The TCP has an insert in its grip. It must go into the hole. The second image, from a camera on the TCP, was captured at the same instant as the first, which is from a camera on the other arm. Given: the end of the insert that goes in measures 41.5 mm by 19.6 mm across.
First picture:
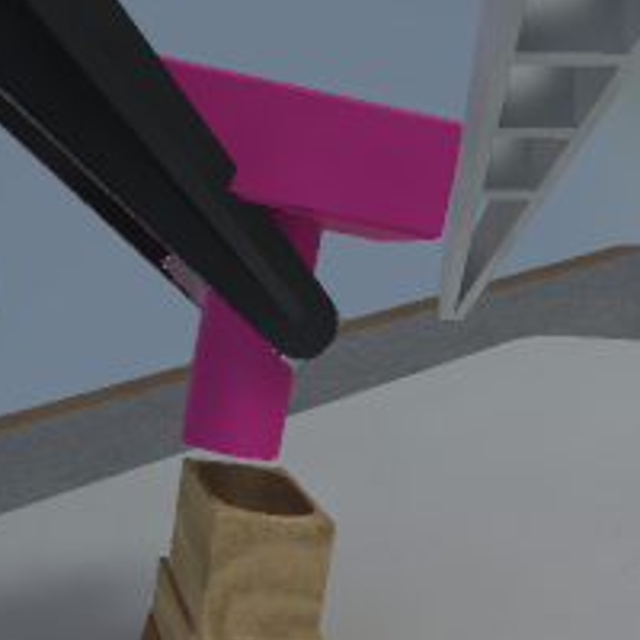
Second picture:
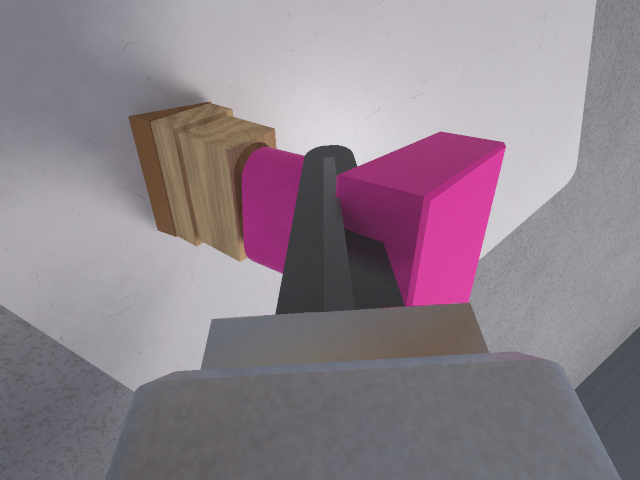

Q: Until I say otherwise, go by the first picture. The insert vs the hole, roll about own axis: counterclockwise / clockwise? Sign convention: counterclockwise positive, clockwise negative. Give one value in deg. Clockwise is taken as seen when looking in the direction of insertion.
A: -8

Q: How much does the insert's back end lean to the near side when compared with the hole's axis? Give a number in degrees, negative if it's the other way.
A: -3

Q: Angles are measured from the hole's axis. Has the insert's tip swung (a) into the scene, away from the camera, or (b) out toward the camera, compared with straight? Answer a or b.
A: b

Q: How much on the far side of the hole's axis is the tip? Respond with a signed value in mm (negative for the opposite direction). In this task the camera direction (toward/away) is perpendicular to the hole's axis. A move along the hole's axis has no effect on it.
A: +0.9

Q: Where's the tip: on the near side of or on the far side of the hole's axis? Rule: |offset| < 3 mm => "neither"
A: neither

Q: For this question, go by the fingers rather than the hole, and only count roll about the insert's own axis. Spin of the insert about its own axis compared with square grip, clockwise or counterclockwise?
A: Clockwise

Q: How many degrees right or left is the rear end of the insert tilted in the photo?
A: 2° right.

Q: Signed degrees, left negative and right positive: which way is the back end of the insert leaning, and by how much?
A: +2°

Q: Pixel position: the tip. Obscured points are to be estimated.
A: (227, 439)

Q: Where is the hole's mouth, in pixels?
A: (254, 487)

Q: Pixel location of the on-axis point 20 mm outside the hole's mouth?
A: (268, 394)

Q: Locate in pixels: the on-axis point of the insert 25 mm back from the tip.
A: (250, 320)

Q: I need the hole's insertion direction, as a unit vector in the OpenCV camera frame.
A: [-0.16, 0.96, 0.23]

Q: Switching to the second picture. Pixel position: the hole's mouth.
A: (257, 197)

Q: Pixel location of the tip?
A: (262, 206)

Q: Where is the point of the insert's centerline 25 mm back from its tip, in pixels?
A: (322, 226)

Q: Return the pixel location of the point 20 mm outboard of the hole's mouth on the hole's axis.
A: (299, 214)

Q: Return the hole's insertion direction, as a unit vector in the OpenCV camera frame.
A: [-0.78, -0.34, 0.52]

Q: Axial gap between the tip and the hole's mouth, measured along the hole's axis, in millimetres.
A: 9.1 mm

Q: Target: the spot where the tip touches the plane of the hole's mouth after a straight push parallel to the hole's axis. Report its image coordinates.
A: (244, 199)

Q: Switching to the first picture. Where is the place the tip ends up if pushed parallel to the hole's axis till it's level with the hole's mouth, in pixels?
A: (221, 481)
